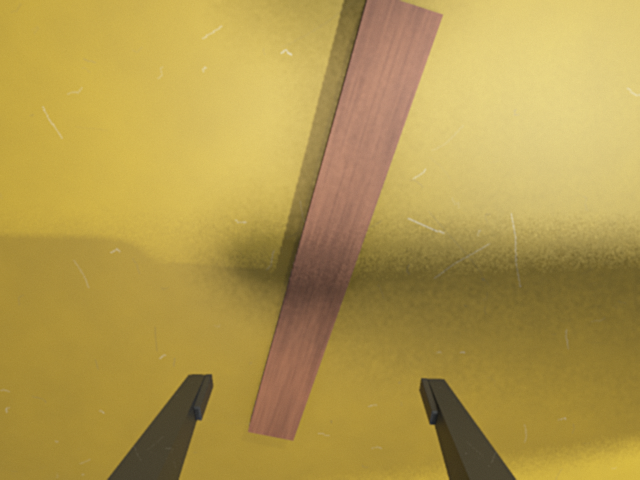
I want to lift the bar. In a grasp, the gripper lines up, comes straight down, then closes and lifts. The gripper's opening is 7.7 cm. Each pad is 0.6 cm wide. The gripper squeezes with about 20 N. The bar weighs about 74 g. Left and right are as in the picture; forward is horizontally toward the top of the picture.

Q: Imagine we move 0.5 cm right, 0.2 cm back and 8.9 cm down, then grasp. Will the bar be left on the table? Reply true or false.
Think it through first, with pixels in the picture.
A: Open fingertips: [261, 269] and [392, 271]
Their height above the table: 0.9 cm
Way in: clear.
The fingers overlap it by 0.5 cm from their tips.
Width at the pads: 3.5 cm
Once gripped, the pads press on it about 15° from head-on.
Weight: about 74 g
Center of mass: [321, 268], 0.1 cm horizontally from the middle of where it's gripped
The pads can hold that.
Answer: false

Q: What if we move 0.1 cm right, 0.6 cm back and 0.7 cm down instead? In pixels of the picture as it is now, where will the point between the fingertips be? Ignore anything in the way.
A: [318, 378]

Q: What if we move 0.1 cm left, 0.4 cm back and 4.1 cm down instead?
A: [315, 324]
